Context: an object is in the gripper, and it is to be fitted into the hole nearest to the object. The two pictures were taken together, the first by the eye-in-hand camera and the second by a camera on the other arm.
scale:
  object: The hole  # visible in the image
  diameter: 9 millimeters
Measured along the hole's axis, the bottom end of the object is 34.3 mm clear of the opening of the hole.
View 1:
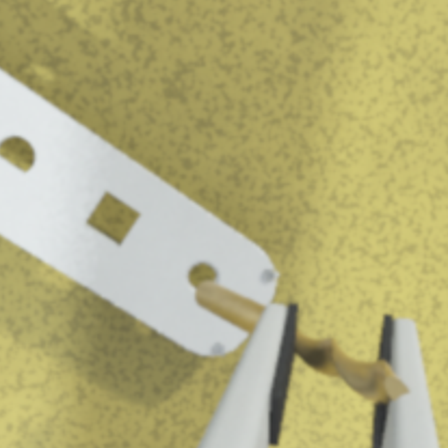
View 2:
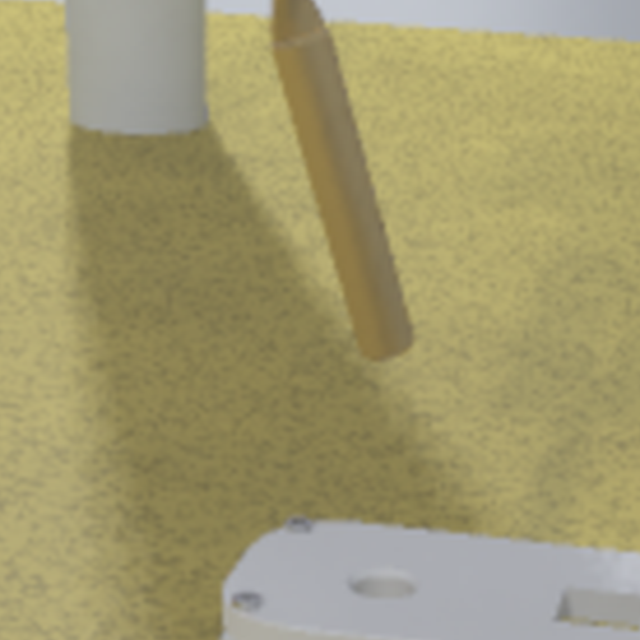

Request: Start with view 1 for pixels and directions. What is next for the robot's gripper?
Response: Swing the object's rear end 17° left and 3° up in the image, pivoting on its leading end. Shift the object 1 mm up in the image. Then guide it straight in.
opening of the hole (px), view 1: (202, 277)
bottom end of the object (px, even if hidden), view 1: (207, 294)
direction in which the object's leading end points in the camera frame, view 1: [-0.50, -0.26, 0.83]
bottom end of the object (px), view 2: (389, 351)
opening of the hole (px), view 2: (384, 583)
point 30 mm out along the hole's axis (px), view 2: (389, 382)
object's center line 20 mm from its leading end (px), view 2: (349, 211)
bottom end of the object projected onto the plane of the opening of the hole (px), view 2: (383, 582)
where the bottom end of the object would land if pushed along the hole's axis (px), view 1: (202, 279)
